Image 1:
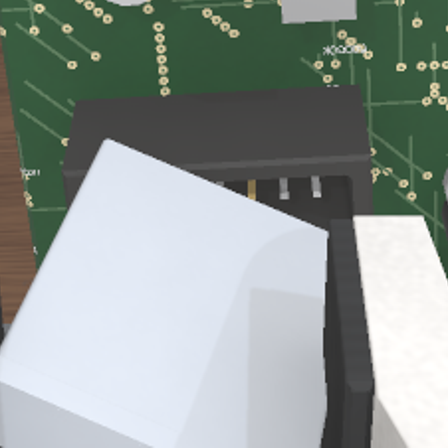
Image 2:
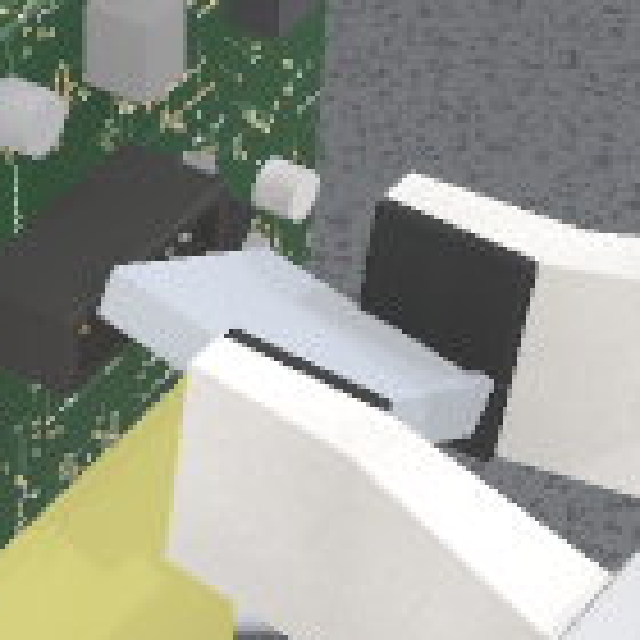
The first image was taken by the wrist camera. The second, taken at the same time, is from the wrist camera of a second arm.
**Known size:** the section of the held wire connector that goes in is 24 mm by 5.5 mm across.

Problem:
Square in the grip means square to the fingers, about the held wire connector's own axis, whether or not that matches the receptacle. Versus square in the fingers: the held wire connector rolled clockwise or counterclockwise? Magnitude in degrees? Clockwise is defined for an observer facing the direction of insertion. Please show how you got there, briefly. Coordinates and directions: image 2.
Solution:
Across its leading end, its midline runs from [174, 303] to [192, 254]
Square in the fingers, that would run from [180, 301] to [185, 257]
So it's rolled about 19° clockwise
Answer: clockwise, 19°
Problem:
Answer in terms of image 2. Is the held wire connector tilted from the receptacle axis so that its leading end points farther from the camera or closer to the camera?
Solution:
farther
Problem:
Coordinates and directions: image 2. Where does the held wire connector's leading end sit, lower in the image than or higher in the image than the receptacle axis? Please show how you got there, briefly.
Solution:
Leading end at [183, 279], receptacle at [150, 287]
Gap along the axis ≈ 3.6 mm
Pushed straight in, it lands at [152, 267]
Its miss has a component of 20.0 px up in the image
Scale that way ≈ 10.03 px/mm
Offset = 20.0 / 10.03 = 2.0 mm
Answer: higher
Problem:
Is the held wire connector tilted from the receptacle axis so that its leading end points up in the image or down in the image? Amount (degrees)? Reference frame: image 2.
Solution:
up, 9°
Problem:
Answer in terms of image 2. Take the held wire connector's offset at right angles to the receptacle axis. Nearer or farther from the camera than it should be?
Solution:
nearer
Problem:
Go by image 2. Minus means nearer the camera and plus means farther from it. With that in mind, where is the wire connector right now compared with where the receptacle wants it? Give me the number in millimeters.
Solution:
-1.3 mm
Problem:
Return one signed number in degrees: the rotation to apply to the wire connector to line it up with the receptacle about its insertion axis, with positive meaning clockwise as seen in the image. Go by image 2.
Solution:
-24
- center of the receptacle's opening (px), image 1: [219, 209]
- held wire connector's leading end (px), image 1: [221, 211]
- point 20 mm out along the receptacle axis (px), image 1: [217, 362]
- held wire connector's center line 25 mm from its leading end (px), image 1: [149, 424]
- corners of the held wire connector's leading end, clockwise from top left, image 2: [111, 264], [267, 246], [249, 293], [94, 314]
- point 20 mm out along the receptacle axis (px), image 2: [321, 359]
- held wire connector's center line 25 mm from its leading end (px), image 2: [370, 401]
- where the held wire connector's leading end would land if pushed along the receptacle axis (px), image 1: [222, 187]
